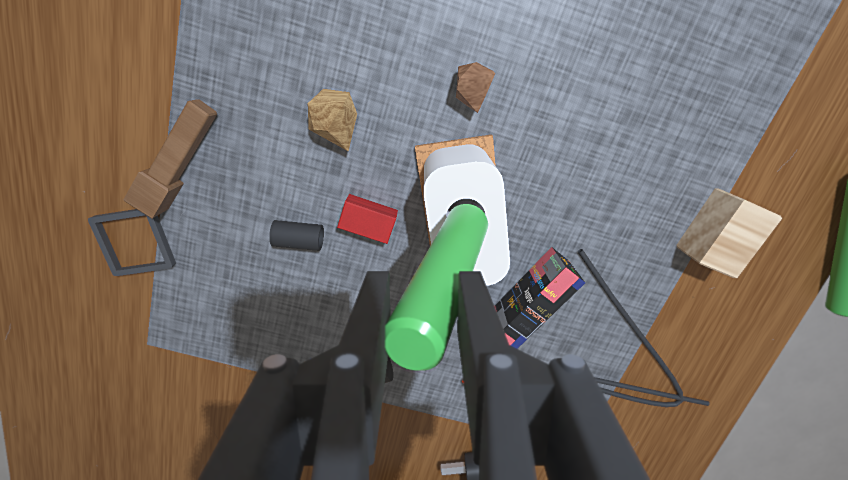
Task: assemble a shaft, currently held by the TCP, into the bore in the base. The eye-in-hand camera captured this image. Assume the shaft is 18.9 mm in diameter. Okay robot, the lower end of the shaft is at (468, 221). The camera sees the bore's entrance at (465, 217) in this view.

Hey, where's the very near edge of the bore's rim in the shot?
(460, 199)
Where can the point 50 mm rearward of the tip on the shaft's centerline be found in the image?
(442, 278)
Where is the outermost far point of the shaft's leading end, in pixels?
(472, 236)
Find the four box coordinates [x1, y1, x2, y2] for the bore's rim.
[445, 198, 485, 236]
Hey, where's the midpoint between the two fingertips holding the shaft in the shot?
(423, 302)
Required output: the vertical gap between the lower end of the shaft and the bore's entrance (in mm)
11.8 mm
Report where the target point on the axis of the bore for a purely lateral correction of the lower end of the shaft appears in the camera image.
(468, 226)
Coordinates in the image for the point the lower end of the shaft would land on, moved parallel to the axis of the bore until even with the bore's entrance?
(465, 213)
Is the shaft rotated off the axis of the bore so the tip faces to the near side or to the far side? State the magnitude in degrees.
Near side, 1°
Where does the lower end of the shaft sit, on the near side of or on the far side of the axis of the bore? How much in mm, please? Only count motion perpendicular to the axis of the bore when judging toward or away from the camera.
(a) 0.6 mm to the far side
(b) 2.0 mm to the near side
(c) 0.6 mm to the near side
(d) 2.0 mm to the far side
b
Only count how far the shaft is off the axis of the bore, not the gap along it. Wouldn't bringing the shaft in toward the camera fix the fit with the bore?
No
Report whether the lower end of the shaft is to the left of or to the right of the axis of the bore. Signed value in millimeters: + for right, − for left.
0.6
